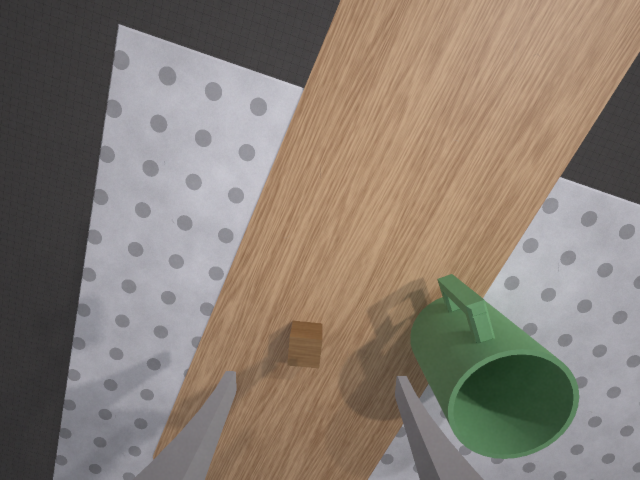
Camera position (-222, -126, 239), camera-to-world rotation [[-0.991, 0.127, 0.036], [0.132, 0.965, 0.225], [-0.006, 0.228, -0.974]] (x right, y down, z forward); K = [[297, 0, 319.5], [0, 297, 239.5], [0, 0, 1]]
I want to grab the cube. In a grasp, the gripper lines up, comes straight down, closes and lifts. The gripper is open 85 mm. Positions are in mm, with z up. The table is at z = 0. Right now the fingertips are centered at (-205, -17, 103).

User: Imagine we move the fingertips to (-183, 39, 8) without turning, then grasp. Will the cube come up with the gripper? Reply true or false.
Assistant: false
